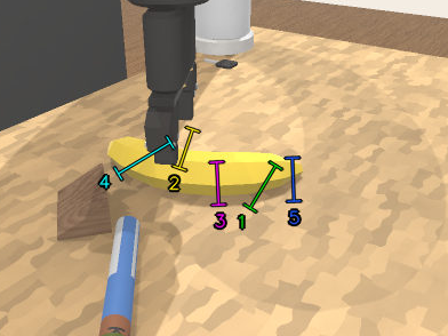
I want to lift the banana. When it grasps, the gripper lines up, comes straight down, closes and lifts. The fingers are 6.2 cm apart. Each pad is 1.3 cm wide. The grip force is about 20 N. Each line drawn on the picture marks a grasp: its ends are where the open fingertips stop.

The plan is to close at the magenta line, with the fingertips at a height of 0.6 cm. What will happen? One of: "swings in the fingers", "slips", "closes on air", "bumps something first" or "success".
success
